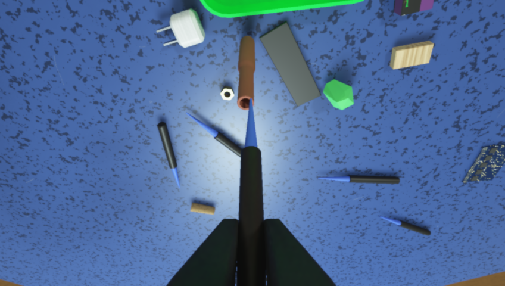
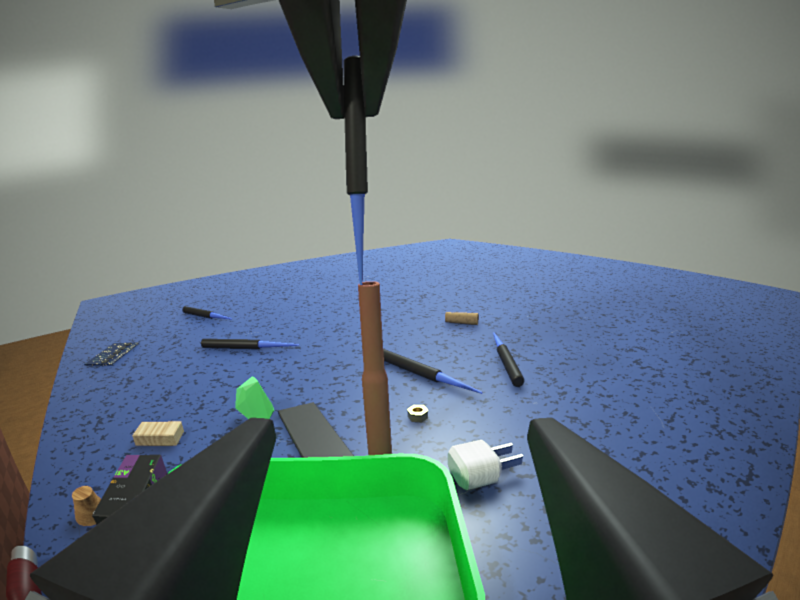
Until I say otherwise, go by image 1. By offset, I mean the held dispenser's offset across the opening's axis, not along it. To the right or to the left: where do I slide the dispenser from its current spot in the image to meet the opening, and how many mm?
To the left, 3.4 mm
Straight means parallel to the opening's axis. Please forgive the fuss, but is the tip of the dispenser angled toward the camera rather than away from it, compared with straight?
Yes
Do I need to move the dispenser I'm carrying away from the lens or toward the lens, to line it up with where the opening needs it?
I need to move it away from the lens.
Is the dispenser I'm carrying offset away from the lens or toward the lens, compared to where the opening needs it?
It's offset toward the lens.
